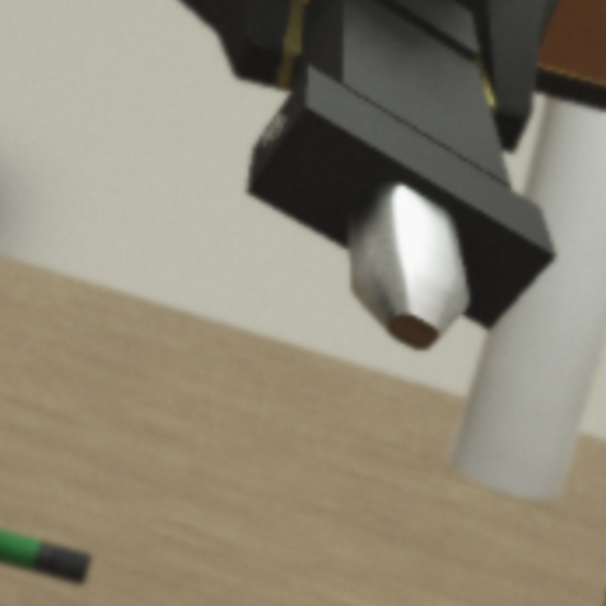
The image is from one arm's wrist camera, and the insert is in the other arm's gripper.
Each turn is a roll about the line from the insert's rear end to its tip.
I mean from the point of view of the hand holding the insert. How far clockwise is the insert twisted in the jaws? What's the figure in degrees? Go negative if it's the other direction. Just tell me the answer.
-17
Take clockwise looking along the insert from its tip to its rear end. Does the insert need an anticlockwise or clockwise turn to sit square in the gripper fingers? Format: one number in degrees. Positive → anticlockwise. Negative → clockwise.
17
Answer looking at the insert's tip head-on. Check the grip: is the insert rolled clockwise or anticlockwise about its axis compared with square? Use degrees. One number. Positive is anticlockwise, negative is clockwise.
-17
